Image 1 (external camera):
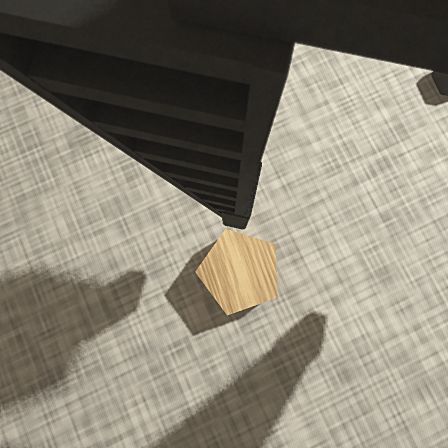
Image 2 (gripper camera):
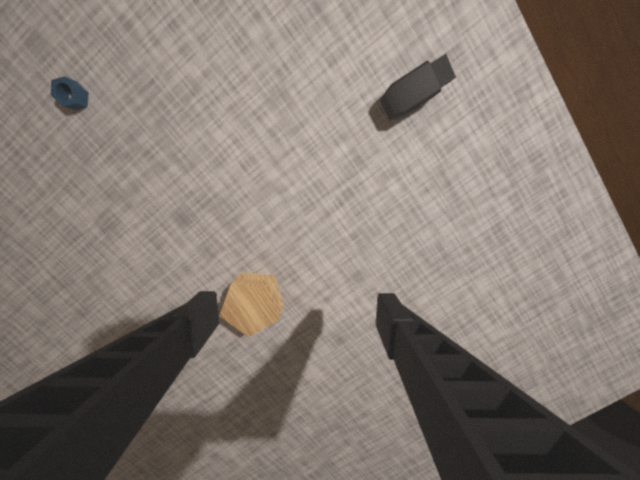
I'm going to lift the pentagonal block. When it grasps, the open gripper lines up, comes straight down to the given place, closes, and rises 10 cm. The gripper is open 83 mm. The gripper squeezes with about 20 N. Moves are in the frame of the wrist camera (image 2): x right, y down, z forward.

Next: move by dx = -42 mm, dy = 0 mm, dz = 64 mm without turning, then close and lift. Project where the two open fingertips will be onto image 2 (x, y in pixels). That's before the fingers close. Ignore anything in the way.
(199, 285) and (304, 286)

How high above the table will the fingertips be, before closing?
4 mm

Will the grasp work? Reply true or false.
true

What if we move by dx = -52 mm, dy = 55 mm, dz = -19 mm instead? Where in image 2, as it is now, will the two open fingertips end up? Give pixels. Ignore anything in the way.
(84, 443) and (270, 444)

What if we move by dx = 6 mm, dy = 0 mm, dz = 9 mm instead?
(235, 304) and (382, 305)

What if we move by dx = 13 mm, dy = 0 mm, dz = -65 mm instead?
(163, 378) and (483, 381)

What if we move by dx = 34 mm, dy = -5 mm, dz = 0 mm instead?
(283, 298) and (440, 299)
